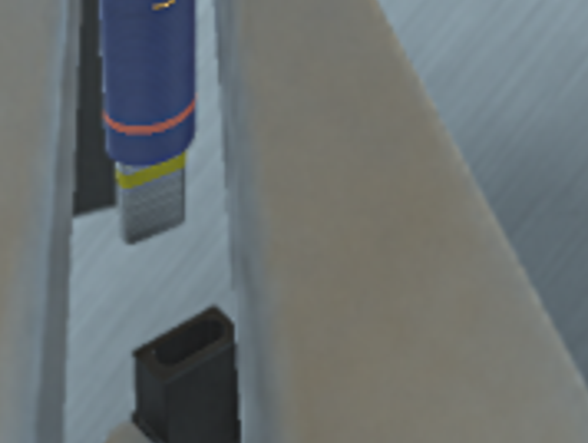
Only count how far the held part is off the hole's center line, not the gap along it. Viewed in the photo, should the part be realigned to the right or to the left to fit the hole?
Right

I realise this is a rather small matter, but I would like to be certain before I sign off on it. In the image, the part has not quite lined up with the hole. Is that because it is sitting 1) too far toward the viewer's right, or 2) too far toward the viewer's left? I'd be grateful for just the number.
2

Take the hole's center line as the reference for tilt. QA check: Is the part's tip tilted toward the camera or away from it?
The tip is tilted 5.6° away from the camera.

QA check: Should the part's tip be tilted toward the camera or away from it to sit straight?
The tip should be tilted 5.6° toward the camera.

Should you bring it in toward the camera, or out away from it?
In toward the camera

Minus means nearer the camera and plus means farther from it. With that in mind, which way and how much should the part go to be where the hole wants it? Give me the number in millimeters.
-6.2 mm

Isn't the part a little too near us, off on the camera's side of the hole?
No

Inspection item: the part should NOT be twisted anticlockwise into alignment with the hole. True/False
False

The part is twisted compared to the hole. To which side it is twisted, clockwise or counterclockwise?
Clockwise

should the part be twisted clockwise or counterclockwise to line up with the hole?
counterclockwise
